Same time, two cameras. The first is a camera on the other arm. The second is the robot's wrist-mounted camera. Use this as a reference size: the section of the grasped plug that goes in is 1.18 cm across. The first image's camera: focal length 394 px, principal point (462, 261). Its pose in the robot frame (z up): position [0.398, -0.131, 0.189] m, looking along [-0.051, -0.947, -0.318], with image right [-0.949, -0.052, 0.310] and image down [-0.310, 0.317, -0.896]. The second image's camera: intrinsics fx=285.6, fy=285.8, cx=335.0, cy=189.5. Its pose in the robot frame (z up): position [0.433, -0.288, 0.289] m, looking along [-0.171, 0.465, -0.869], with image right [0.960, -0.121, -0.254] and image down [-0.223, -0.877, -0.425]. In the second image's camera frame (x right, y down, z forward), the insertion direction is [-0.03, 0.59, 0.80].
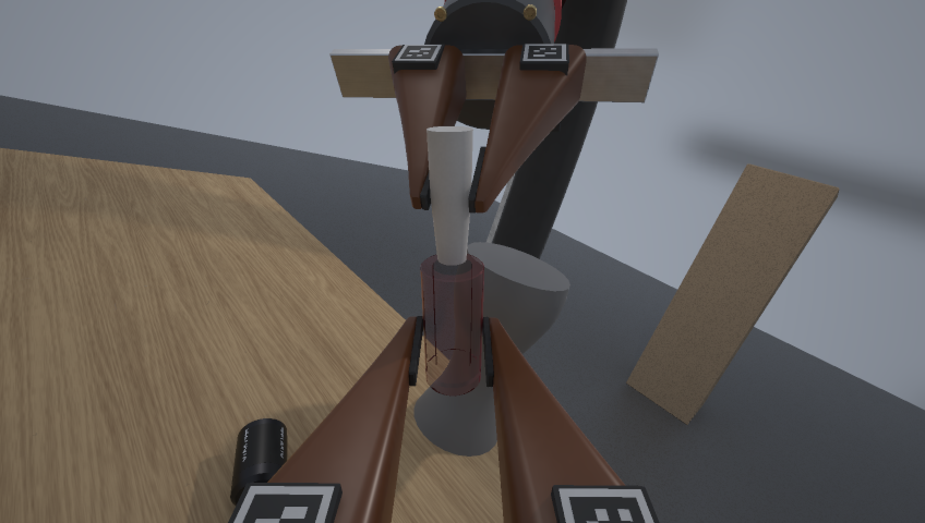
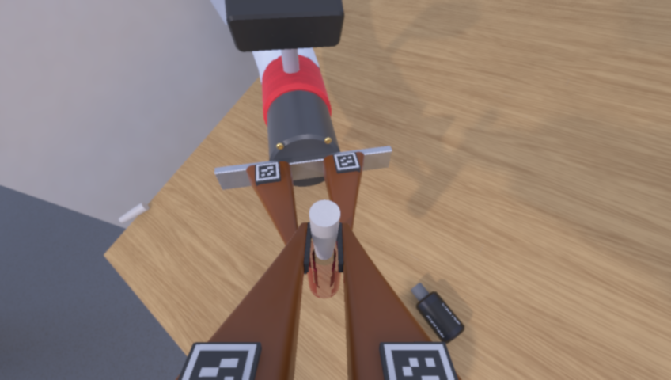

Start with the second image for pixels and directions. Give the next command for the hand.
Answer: It's lined up and straight, so push it straight in.
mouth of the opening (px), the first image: (452, 265)
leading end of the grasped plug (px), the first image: (452, 259)
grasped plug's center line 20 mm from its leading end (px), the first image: (451, 196)
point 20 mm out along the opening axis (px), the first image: (451, 204)
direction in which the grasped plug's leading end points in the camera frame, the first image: [0.00, 0.90, 0.43]
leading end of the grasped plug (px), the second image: (324, 251)
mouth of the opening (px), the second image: (324, 253)
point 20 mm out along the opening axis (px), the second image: (323, 235)
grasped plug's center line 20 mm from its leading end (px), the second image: (324, 234)
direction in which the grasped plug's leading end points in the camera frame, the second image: [-0.04, 0.58, 0.82]
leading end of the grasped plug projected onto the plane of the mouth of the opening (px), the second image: (324, 253)
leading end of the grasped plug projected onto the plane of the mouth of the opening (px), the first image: (452, 265)
